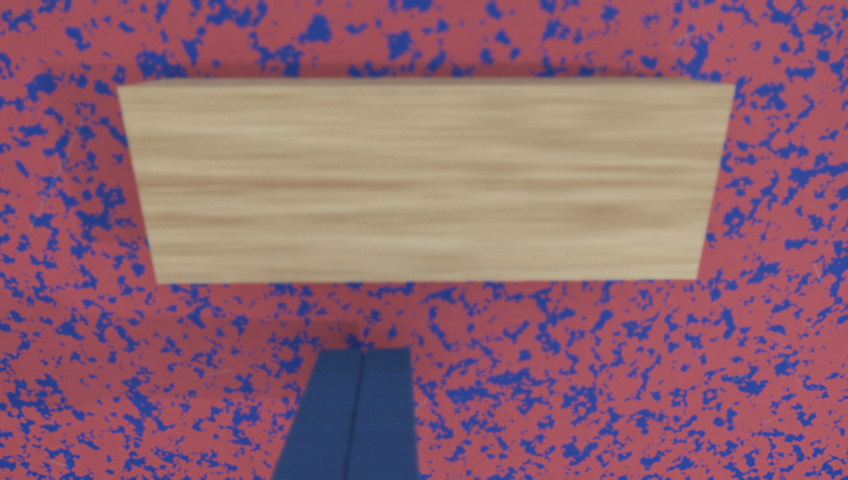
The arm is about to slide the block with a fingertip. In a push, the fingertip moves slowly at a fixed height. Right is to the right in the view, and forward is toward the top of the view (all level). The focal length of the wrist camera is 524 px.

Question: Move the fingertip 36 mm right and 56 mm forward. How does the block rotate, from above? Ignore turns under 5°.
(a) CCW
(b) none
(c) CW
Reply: a

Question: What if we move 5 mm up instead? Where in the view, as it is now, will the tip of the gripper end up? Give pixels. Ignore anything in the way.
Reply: (365, 405)

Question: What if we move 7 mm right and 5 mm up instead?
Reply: (405, 403)

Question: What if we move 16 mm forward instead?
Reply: (362, 310)
